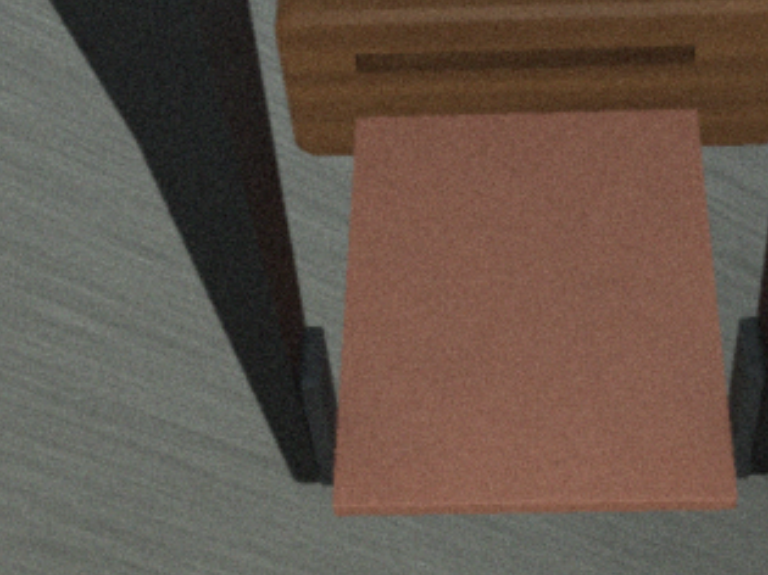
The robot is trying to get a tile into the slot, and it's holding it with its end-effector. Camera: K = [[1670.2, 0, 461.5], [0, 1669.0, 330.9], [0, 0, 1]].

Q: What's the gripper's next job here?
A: It's lined up and straight, so slide it straight in.

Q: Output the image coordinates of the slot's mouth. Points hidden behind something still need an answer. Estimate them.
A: (524, 59)

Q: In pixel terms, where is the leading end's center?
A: (526, 118)

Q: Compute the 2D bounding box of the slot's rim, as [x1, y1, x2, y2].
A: [354, 44, 695, 73]

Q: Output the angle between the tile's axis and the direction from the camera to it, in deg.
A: 46°

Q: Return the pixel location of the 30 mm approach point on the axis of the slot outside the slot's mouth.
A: (528, 235)

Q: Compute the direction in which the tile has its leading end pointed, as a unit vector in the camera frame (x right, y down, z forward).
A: [0.01, -0.81, 0.59]

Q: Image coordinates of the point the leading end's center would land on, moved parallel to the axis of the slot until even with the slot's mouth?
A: (524, 60)

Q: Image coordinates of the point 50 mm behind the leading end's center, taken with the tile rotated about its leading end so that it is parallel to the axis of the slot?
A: (533, 450)

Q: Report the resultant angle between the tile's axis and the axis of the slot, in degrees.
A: 0°
